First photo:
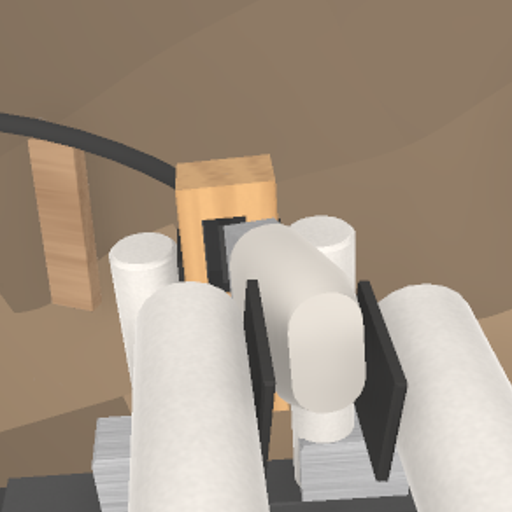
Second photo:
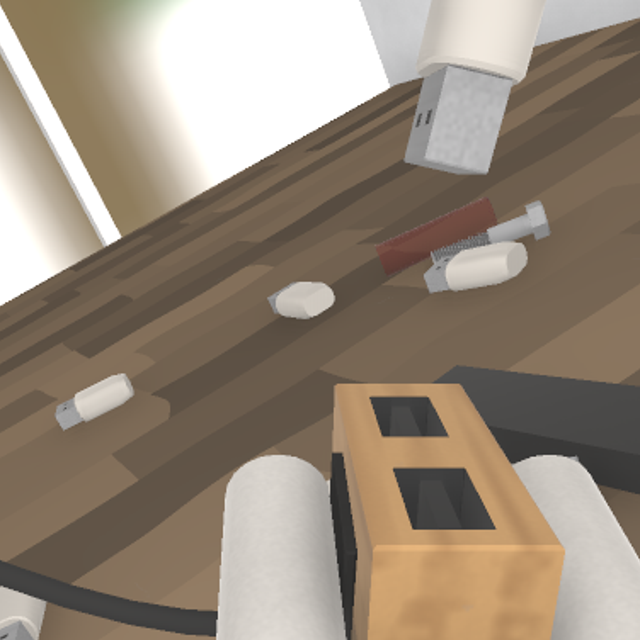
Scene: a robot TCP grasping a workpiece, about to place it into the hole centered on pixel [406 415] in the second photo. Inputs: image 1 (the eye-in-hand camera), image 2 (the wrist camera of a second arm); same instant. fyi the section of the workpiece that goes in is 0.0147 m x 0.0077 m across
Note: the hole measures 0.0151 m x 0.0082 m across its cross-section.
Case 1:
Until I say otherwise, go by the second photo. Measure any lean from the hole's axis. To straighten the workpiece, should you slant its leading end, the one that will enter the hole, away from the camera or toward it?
away
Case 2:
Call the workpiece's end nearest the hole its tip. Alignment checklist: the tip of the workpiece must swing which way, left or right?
right
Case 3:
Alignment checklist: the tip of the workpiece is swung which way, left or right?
left
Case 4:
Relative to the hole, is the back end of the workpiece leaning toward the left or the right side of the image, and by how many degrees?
Toward the right side, 10 degrees
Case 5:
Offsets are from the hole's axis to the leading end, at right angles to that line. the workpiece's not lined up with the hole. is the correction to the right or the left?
to the left
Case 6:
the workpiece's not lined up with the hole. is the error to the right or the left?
to the right
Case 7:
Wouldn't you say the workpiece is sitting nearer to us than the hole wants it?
No
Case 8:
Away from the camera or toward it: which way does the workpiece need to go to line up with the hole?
toward
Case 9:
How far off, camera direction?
10.9 mm too far from the camera.
